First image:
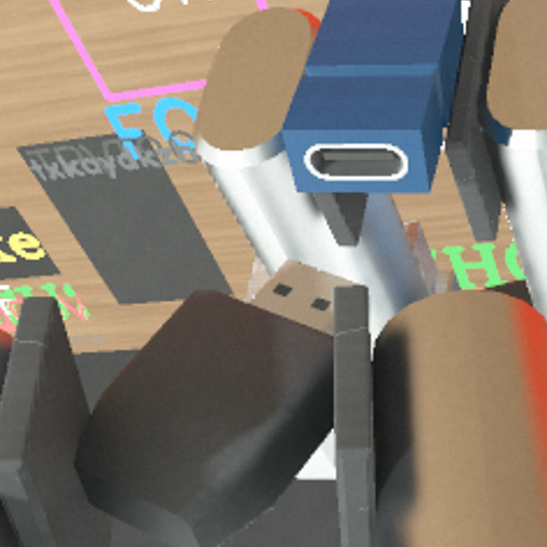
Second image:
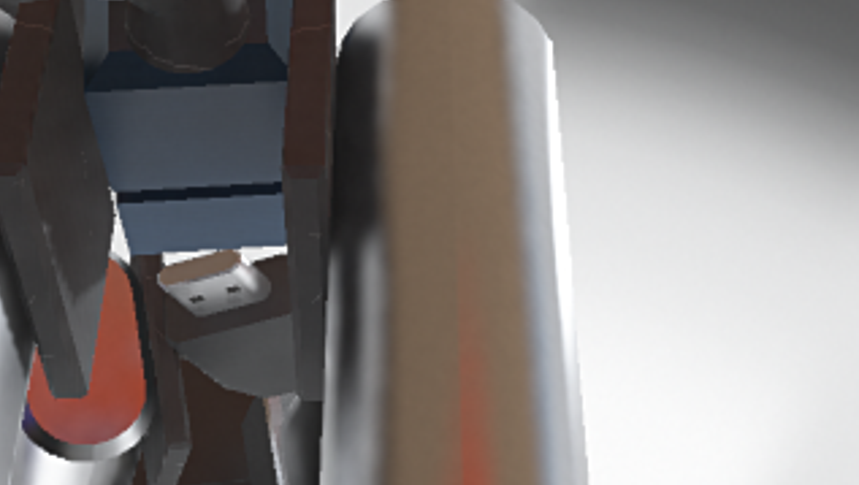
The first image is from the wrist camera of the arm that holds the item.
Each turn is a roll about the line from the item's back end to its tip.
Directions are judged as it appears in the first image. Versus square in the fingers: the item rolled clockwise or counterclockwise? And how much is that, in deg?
counterclockwise, 8°
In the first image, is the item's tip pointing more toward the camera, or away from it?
away
